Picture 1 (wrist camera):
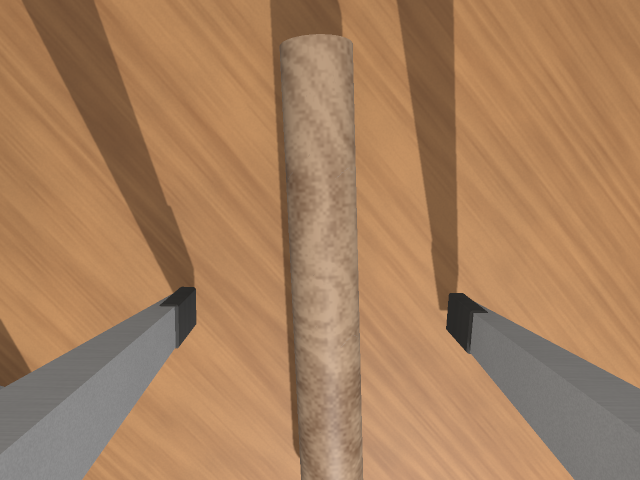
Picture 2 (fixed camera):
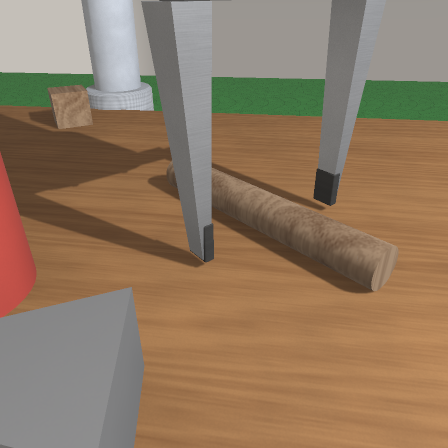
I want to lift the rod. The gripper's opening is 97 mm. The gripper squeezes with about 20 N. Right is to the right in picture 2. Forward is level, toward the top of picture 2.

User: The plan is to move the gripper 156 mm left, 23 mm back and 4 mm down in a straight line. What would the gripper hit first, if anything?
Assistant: The rod
